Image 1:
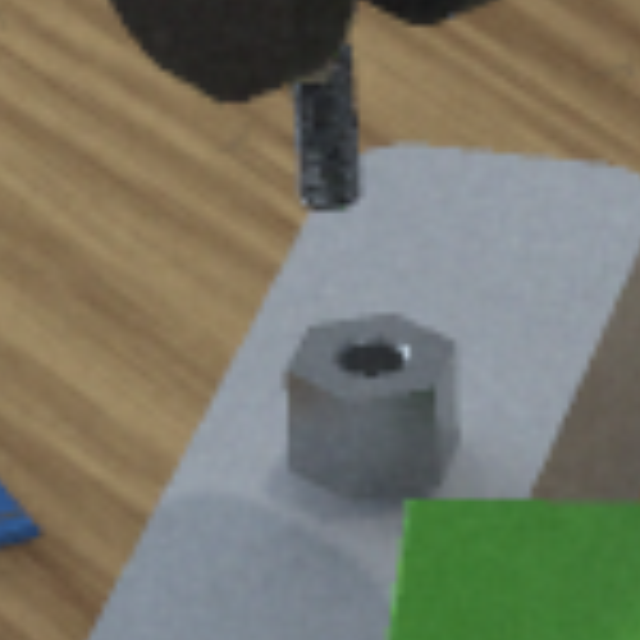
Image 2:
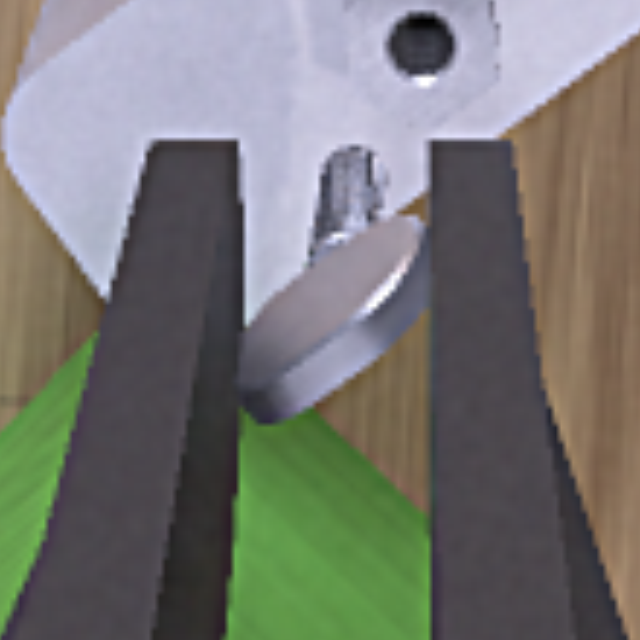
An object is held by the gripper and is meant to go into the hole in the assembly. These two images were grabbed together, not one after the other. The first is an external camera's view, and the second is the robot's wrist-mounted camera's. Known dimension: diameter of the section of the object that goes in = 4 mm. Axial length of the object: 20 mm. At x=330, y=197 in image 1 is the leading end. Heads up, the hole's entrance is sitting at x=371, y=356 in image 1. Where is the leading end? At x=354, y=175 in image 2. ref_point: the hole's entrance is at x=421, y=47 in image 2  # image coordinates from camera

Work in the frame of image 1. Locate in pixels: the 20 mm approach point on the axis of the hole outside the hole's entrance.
x=364, y=79
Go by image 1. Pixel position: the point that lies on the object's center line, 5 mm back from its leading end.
x=326, y=128
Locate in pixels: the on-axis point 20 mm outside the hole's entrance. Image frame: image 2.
x=423, y=200
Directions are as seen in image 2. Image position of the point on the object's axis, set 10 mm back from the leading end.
x=341, y=265
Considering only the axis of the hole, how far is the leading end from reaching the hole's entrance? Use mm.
13.9 mm
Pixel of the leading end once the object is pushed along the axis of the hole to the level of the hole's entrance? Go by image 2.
x=358, y=71
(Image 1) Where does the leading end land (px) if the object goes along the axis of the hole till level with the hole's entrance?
x=336, y=388
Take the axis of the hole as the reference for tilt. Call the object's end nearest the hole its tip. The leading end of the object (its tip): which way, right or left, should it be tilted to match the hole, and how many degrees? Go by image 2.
Left, 2.9°
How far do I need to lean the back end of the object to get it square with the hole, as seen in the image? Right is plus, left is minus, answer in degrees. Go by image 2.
2.9°
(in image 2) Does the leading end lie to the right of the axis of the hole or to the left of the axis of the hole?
Left
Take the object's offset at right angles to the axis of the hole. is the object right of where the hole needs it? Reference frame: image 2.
no
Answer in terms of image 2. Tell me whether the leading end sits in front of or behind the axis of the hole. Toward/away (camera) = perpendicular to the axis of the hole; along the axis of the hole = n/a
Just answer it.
Behind
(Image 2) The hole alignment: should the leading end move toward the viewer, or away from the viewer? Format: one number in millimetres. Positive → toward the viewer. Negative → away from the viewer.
1.7
